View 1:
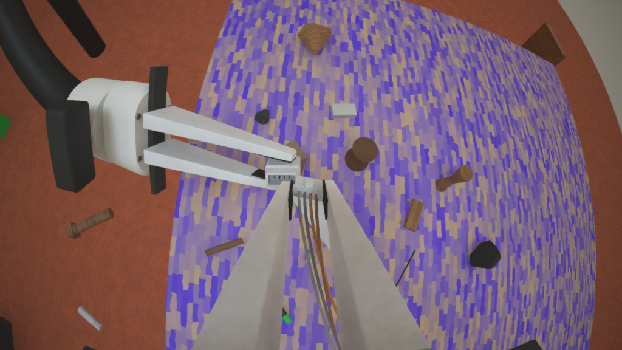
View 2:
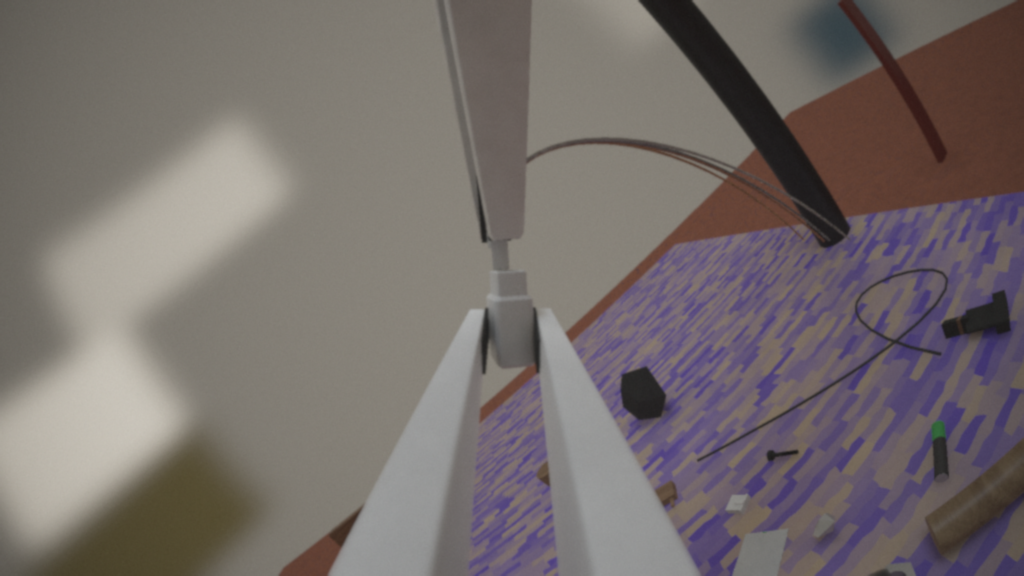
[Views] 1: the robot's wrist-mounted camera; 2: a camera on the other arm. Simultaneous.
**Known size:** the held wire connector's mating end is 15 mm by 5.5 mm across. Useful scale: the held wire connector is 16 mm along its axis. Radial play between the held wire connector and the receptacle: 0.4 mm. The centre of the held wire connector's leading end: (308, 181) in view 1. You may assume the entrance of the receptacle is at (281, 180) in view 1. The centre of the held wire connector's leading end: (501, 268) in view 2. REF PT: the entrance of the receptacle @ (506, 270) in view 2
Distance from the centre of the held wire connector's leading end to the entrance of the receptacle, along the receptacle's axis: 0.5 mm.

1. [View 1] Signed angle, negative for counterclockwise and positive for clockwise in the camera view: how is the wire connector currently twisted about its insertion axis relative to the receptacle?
10°
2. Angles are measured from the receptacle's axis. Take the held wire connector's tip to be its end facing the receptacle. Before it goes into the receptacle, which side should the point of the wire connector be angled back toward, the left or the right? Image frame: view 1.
It should be angled back toward the left.
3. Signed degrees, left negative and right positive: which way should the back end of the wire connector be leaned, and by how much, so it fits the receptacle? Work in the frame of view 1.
+3°
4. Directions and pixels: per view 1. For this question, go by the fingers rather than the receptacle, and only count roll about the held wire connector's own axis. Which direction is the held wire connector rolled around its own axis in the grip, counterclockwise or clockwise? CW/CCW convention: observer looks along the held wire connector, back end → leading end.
clockwise
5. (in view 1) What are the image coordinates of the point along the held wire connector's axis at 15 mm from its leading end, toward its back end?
(307, 192)
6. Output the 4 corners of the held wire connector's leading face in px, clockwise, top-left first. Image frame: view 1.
(296, 175), (322, 180), (320, 188), (295, 183)
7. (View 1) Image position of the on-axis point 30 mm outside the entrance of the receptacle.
(276, 203)
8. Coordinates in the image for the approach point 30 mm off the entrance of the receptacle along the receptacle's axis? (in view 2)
(501, 178)
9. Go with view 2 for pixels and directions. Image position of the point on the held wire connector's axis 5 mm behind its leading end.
(500, 254)
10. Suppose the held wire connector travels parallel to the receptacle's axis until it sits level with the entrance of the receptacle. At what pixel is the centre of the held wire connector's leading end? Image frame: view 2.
(501, 269)
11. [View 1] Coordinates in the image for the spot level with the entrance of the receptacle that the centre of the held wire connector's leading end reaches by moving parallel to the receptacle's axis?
(308, 181)
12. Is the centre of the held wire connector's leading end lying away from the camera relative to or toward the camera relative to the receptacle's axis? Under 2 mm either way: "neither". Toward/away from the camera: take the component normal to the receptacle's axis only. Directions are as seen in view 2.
away
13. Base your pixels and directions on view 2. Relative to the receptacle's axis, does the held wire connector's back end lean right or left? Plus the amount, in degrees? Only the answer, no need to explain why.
left, 1°
